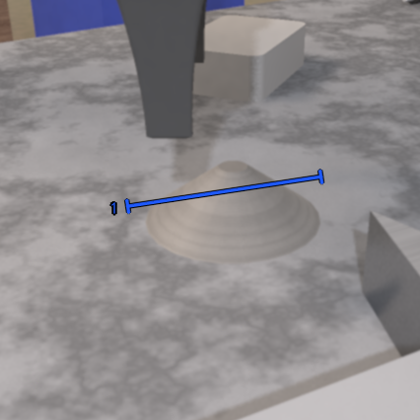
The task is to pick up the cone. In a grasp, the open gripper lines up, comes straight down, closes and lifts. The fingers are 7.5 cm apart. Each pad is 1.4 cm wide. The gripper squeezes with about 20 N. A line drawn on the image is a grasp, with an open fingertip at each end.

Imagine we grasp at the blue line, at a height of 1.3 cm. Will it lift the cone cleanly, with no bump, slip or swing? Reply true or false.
false
